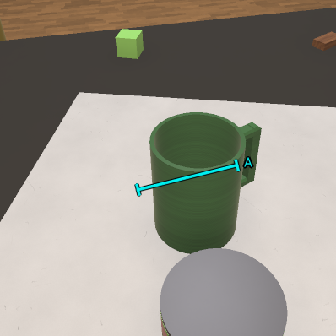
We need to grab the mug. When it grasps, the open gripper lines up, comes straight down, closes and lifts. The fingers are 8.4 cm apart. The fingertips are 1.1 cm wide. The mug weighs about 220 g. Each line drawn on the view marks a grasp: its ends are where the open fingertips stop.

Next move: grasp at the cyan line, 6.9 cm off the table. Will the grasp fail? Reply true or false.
true
